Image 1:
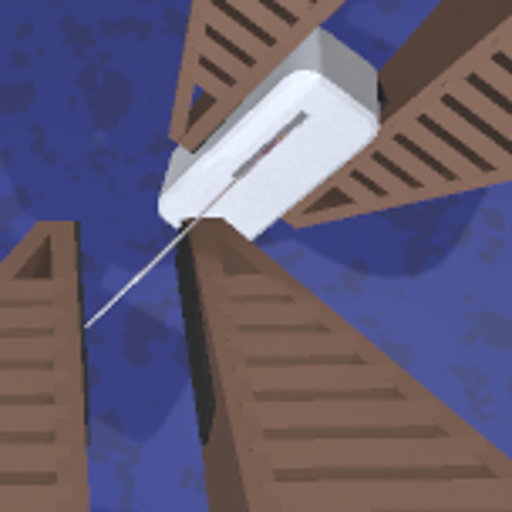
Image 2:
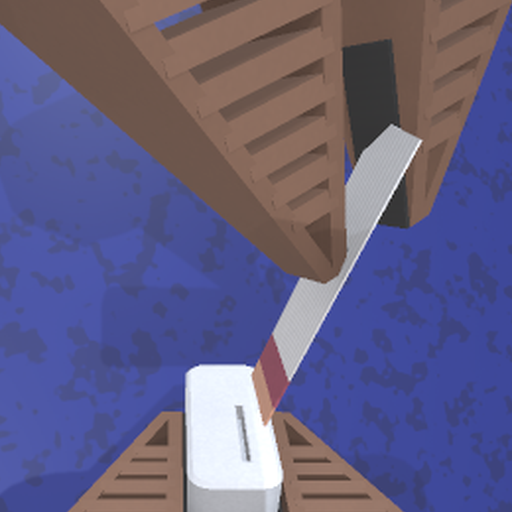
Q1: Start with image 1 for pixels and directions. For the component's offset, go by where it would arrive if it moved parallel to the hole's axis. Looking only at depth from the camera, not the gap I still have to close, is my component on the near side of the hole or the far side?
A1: It's on the near side.
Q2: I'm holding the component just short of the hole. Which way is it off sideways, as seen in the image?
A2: Left.
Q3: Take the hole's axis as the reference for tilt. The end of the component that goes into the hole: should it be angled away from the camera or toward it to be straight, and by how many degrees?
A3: Toward the camera, 10°
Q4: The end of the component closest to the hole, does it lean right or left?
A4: It leans right.
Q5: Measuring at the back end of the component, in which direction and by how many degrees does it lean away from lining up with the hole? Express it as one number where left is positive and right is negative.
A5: +16°
